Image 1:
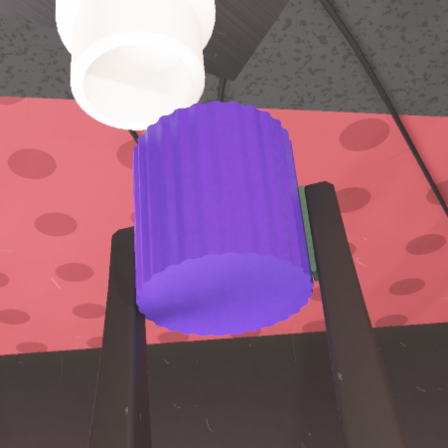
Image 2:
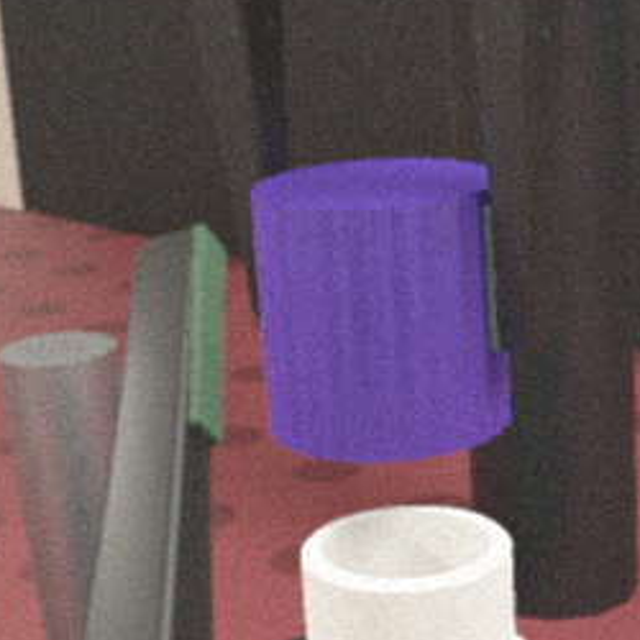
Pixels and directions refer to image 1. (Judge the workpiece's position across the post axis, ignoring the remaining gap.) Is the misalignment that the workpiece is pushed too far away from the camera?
Yes
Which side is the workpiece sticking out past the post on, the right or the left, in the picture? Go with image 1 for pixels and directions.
right
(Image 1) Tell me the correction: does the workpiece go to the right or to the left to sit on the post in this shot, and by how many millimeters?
To the left, 13 millimeters
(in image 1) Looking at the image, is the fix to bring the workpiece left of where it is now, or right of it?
The fix is to bring it left.
